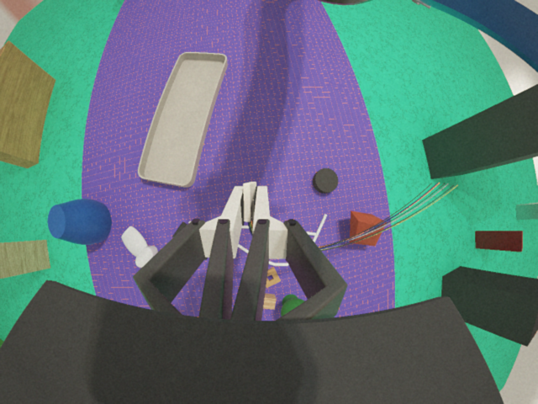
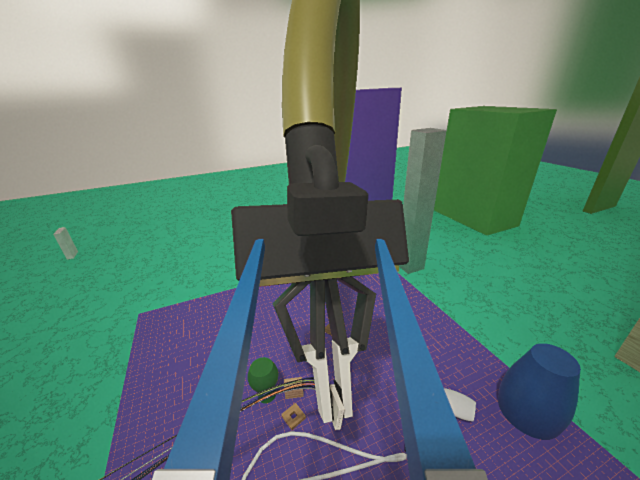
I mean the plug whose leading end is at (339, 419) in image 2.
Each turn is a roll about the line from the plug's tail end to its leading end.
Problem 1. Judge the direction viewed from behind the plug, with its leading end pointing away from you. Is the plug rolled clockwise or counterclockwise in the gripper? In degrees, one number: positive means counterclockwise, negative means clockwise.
9.7
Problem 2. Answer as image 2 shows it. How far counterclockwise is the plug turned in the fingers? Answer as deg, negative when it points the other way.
-9.7
